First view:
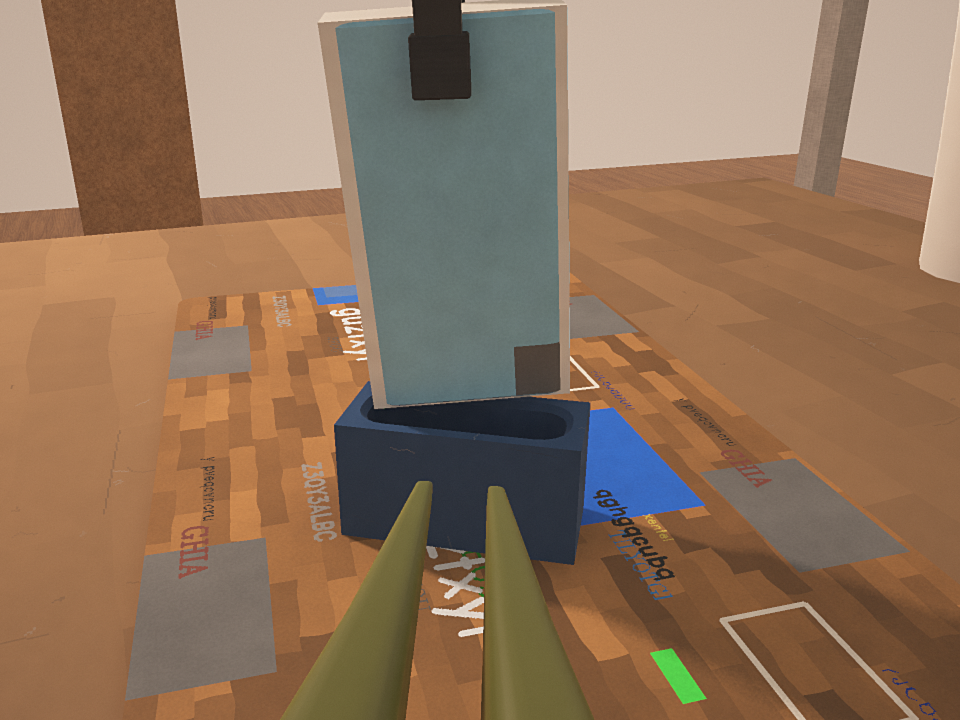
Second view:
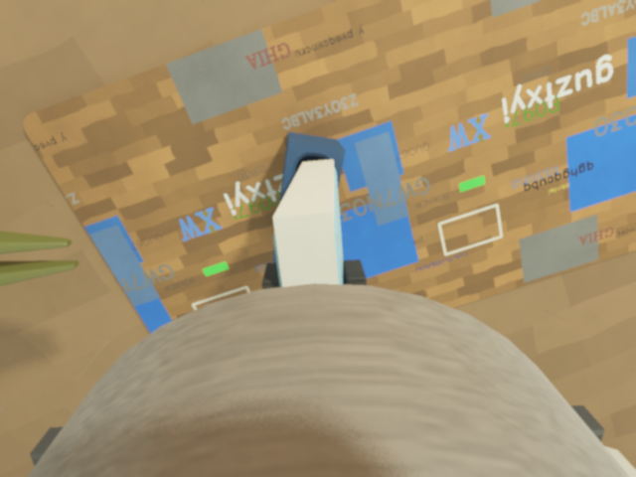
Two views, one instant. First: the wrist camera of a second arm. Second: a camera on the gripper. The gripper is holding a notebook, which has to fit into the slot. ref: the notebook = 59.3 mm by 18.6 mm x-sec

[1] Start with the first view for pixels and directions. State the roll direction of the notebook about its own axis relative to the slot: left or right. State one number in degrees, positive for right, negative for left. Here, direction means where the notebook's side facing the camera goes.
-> 15

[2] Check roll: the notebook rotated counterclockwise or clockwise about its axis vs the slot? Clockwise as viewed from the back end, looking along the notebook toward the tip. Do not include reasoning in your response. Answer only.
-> Counterclockwise

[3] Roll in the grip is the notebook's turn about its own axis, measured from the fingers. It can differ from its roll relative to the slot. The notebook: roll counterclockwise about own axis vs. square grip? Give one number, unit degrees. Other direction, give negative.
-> 4

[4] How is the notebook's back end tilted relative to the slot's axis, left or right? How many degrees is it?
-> 4° left

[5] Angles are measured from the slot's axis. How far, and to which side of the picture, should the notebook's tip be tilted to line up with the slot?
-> 4° to the left

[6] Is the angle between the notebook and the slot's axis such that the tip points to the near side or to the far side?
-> Far side

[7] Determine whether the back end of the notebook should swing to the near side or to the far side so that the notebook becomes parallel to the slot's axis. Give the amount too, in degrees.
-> 7° to the far side

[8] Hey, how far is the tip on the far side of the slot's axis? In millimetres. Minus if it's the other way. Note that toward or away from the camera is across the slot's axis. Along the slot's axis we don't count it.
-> 8.5

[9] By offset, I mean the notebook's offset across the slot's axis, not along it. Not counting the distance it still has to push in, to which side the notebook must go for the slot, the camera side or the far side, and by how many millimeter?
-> To the camera side, 8.5 mm.
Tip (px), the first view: (472, 386)
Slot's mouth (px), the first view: (466, 413)
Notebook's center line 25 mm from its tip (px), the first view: (467, 313)
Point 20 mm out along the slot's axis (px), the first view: (466, 351)
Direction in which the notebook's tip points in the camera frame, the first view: [0.06, 0.86, 0.50]
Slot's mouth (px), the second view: (307, 208)
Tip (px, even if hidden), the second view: (323, 214)
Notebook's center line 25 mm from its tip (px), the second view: (321, 227)
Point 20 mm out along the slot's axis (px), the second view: (309, 220)
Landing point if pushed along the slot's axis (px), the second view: (322, 211)
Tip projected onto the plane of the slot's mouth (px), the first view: (472, 400)
